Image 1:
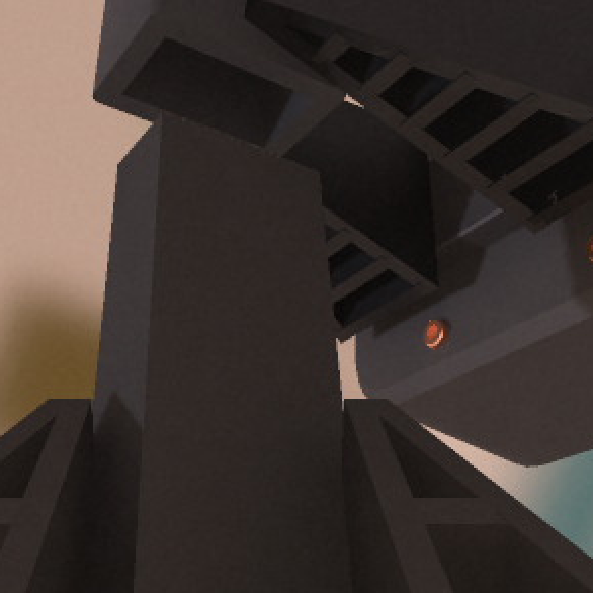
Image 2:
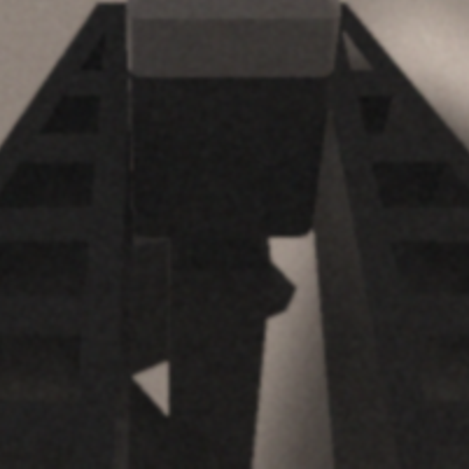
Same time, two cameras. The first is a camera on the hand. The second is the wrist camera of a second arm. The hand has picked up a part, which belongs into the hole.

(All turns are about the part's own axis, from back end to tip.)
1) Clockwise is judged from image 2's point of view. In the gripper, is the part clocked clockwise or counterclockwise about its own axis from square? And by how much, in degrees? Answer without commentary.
counterclockwise, 31.2 degrees

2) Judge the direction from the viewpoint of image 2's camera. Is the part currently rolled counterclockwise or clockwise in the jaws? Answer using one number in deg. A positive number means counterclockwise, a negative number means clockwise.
31.2

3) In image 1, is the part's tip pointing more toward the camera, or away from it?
away
